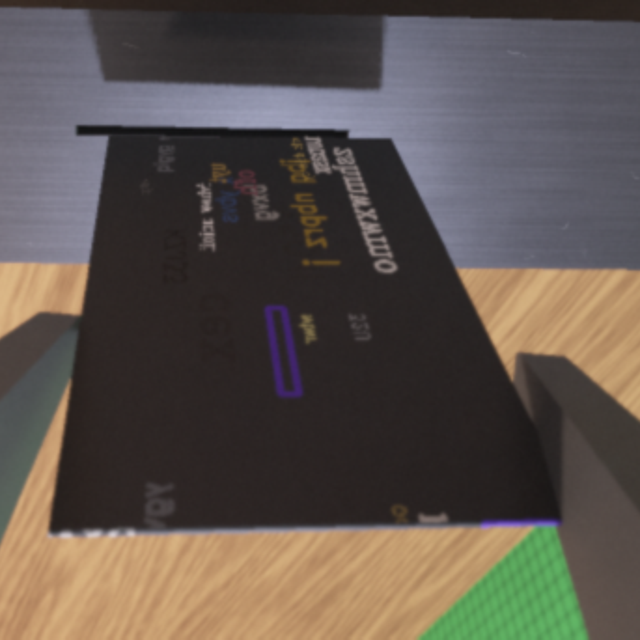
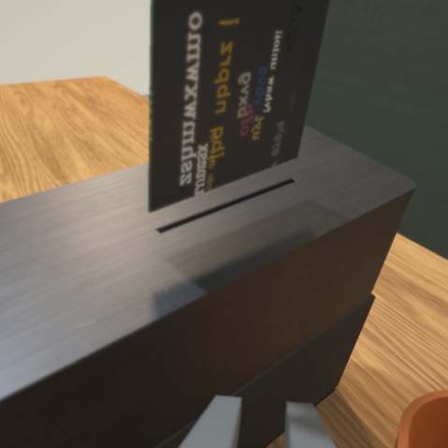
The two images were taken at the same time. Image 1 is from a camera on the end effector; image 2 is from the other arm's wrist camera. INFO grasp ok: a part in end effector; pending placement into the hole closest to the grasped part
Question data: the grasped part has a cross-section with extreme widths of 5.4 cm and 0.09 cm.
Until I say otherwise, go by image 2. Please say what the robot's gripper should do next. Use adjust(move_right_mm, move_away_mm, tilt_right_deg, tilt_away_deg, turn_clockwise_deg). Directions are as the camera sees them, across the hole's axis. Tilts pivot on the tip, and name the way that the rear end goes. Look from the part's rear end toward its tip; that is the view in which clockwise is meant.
adjust(1.7, 7.8, 2, 0, 0)
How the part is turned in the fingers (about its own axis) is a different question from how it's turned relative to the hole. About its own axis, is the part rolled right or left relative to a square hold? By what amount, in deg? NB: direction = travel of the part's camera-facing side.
Left, 1°
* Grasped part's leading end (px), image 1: [251, 138]
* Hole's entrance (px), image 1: [213, 132]
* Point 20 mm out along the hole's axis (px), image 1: [215, 179]
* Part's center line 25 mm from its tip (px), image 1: [263, 208]
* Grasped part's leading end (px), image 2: [231, 181]
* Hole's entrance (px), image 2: [233, 202]
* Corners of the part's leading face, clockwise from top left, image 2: [152, 210], [292, 158], [294, 159], [154, 211]
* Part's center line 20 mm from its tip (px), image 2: [240, 110]
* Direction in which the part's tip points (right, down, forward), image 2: [-0.10, 0.79, 0.60]
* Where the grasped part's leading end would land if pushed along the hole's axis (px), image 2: [225, 215]
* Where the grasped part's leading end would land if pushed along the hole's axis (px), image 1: [248, 115]
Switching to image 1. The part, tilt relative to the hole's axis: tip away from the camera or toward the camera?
Toward
